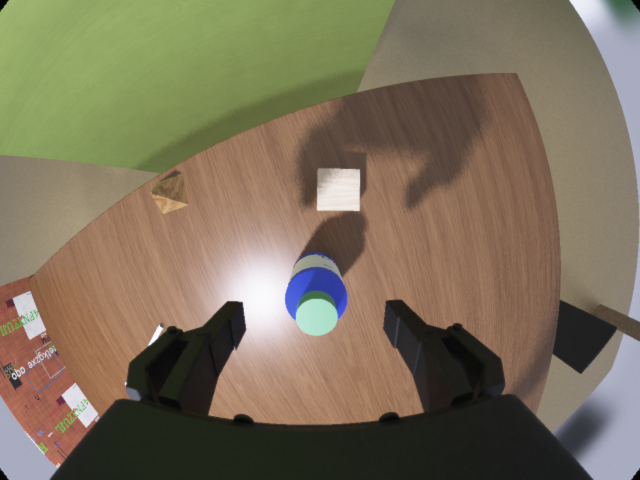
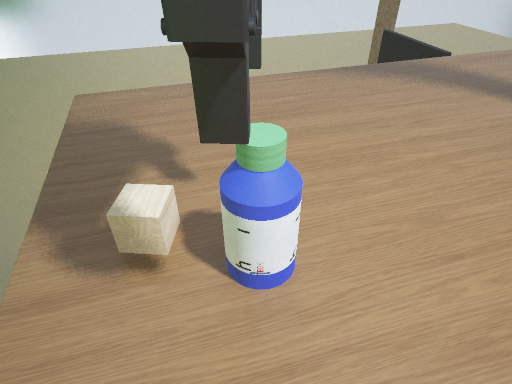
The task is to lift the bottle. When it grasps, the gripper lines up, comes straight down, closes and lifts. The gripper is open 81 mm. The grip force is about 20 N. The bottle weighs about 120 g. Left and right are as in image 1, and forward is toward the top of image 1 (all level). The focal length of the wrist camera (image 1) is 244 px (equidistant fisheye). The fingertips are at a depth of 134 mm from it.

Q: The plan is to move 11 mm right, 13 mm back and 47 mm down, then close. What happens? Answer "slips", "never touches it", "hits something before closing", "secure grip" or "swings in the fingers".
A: secure grip
